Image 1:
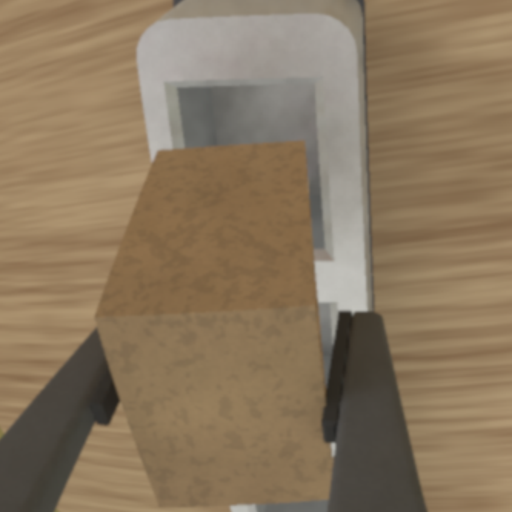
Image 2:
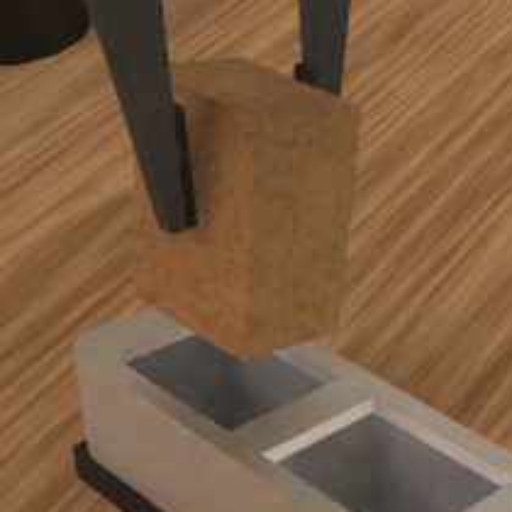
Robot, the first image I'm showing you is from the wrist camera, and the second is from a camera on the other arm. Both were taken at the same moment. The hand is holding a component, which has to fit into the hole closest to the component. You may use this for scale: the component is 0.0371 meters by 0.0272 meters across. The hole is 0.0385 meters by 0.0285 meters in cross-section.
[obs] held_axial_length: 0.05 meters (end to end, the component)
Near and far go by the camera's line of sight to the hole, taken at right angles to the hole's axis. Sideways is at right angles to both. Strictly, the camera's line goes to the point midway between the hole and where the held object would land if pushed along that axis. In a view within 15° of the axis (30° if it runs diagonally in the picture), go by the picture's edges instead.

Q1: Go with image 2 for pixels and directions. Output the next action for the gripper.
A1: Tilt the component's rear end 6 degrees to the left and 4 degrees toward the viewer, pivoting on its leading end. Shift the component 3 mm to the left and 4 mm away from the viewer. Then push it straight in.
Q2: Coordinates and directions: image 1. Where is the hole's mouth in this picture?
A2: (251, 175)
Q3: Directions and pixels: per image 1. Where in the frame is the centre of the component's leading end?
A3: (241, 233)
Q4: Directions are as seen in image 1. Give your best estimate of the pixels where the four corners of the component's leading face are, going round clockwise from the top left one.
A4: (157, 150), (305, 140), (318, 306), (188, 314)
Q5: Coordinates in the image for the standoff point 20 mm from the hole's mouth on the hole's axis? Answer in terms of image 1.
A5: (232, 223)
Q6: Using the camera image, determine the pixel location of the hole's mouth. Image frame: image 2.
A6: (225, 366)
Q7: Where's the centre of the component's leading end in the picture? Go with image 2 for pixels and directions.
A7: (235, 314)
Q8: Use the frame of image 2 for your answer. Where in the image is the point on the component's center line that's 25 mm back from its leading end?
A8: (242, 205)
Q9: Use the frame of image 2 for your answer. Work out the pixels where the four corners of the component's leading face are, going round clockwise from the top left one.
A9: (133, 295), (231, 273), (338, 332), (241, 361)
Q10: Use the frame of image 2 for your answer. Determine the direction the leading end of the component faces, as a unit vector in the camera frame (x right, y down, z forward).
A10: [-0.16, 0.85, 0.50]
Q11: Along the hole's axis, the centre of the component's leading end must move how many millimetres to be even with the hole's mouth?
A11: 16 mm
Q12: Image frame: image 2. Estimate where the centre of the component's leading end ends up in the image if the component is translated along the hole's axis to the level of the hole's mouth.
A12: (239, 374)
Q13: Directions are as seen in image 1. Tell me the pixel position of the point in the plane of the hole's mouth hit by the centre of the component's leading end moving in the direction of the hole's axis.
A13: (254, 195)
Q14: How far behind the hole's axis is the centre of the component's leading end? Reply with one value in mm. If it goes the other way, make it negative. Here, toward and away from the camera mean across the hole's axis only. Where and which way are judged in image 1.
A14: 4
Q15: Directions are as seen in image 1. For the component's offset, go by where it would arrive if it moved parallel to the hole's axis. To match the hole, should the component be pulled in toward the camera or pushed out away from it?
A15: Pulled in
